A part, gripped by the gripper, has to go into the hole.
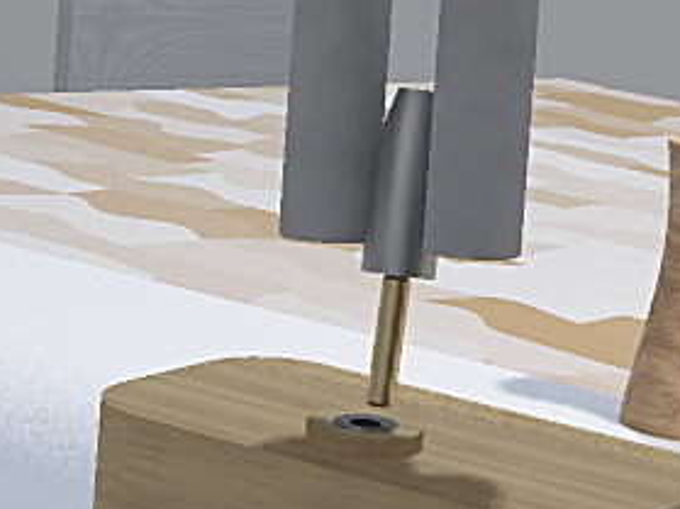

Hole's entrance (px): [365, 423]
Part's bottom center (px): [379, 406]
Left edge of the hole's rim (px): [349, 422]
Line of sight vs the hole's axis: 75°
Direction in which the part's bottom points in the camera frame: [-0.13, 0.99, -0.07]
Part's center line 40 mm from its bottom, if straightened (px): [405, 117]
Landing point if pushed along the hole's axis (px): [377, 426]
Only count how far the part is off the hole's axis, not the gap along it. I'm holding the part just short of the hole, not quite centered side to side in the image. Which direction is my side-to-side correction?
Leftward.
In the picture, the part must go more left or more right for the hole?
More left
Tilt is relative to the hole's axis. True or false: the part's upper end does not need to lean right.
true
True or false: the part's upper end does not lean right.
false
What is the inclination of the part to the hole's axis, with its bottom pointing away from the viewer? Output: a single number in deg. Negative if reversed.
-11
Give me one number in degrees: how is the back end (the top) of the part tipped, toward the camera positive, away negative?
-11°
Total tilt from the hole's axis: 12°
